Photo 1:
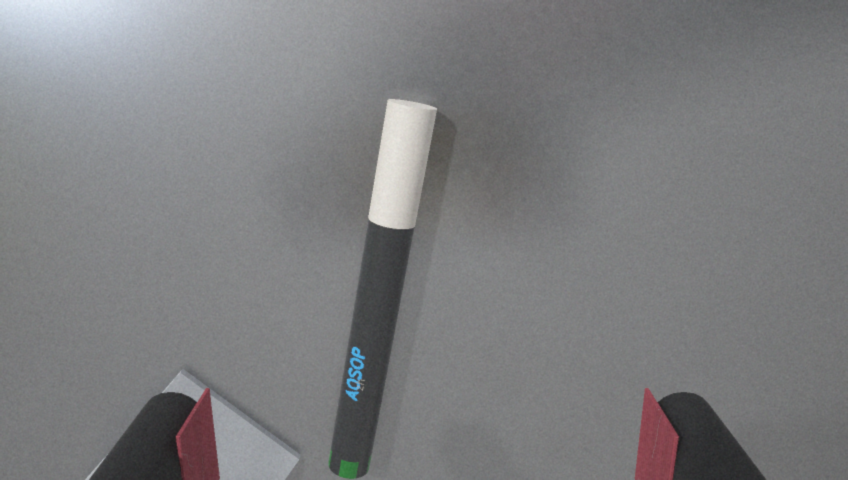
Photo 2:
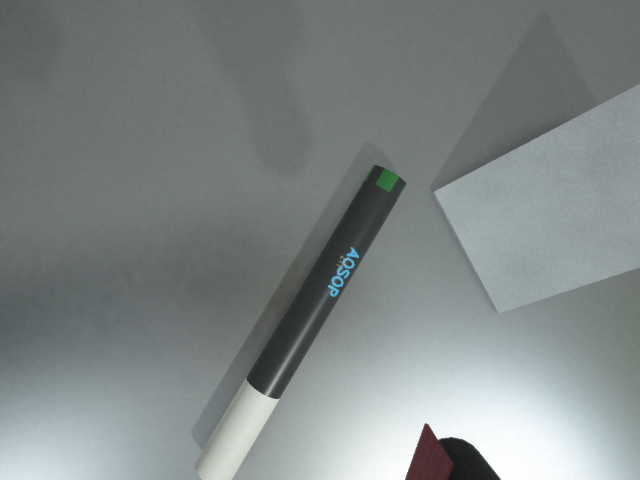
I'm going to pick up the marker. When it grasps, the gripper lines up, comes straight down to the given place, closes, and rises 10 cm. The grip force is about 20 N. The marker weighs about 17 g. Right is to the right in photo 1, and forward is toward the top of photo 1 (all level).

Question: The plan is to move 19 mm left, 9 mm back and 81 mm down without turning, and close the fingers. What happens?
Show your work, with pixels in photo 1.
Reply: Open fingertips: (233, 317) and (506, 317)
Their height above the table: 19 mm
Way in: clear.
Between the pads: nothing. They close 3 mm short of it.
Answer: The fingers miss it, and close on air.

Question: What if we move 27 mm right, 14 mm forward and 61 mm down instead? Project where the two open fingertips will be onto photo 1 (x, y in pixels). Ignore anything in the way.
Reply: (362, 275) and (670, 275)

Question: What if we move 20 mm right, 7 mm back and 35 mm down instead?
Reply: (331, 381) and (672, 381)
